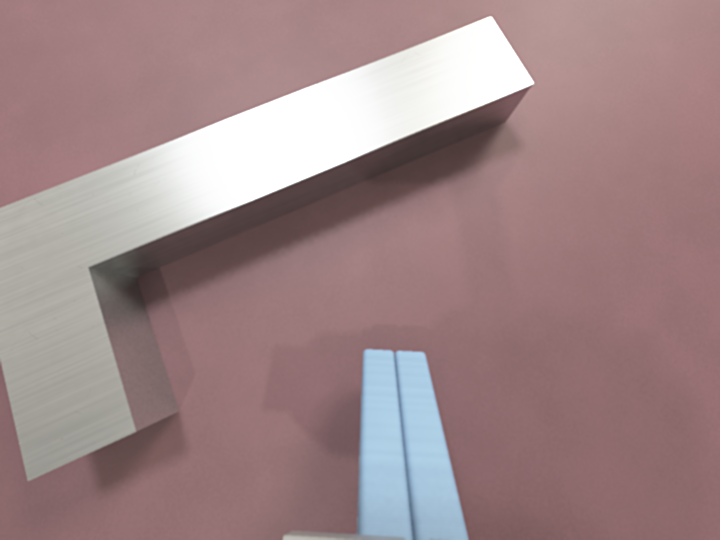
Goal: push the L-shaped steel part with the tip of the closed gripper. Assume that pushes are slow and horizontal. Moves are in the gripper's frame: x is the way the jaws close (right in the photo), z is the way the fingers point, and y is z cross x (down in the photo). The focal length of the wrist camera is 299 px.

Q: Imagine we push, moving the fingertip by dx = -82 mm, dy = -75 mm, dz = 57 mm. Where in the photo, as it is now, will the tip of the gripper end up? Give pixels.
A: (168, 77)

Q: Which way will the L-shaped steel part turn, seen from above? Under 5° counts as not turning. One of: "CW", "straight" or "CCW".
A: CCW

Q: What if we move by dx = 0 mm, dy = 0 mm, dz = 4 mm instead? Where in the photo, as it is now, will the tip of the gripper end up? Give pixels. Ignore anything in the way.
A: (391, 356)

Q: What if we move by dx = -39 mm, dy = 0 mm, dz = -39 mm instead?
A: (188, 516)

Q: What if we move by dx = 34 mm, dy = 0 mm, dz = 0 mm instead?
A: (506, 372)
